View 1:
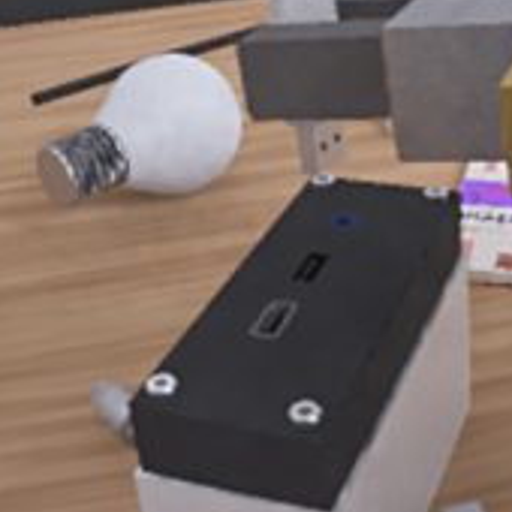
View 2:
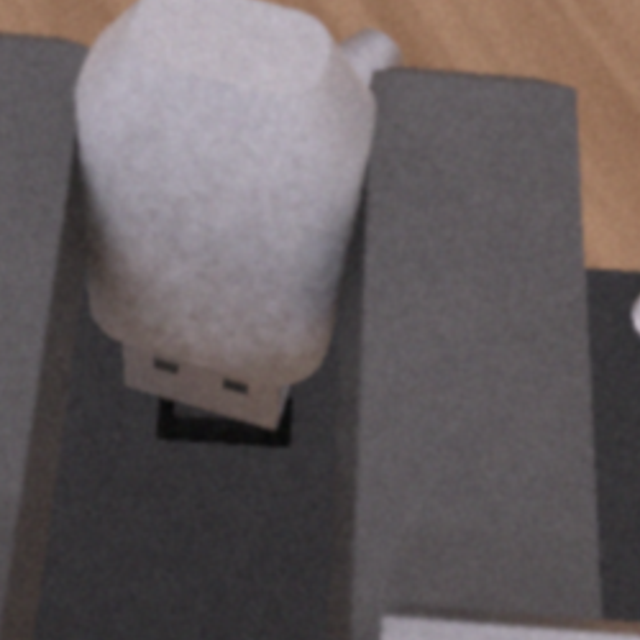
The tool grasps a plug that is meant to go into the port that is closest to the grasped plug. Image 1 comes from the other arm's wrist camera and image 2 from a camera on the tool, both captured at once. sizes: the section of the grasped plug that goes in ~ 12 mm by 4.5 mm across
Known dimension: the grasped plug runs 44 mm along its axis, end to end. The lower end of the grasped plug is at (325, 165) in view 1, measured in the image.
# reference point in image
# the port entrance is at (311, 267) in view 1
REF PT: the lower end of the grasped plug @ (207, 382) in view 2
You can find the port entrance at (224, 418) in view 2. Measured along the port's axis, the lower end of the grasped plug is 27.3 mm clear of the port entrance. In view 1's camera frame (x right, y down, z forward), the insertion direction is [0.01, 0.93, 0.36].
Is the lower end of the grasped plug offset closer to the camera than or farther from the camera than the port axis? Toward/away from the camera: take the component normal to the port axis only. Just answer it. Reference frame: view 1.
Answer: Closer

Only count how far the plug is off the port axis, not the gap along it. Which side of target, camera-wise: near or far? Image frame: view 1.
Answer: Near.

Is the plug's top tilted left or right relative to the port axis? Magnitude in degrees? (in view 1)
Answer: 5 deg left

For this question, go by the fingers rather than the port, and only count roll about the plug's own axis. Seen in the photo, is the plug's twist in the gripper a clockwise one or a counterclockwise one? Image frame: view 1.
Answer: It's a clockwise twist.

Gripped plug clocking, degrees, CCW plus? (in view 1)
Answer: -13°

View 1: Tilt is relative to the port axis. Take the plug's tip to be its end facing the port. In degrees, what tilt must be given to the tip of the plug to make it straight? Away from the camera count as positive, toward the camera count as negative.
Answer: +5°

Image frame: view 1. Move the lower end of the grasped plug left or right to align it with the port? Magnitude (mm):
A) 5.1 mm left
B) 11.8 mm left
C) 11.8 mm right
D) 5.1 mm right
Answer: A

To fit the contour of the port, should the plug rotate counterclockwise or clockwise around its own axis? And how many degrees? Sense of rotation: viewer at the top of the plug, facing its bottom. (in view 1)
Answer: 13 deg counterclockwise

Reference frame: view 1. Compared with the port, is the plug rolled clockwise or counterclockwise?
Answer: Clockwise

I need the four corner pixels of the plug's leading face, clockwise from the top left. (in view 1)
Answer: (302, 174), (332, 154), (348, 156), (319, 176)

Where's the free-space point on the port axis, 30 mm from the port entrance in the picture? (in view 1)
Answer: (301, 151)

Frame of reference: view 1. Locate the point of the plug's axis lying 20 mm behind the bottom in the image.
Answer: (312, 79)

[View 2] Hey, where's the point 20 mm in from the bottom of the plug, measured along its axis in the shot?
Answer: (216, 253)

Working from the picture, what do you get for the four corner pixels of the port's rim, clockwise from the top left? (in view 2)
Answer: (159, 388), (294, 396), (290, 448), (154, 440)

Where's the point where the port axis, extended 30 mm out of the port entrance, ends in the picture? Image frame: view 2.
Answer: (216, 299)

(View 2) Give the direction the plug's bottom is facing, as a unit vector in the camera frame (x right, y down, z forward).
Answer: [-0.06, 0.55, 0.83]

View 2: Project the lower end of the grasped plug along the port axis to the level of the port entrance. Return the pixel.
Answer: (217, 478)

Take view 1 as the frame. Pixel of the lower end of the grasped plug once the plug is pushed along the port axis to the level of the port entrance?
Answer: (333, 270)
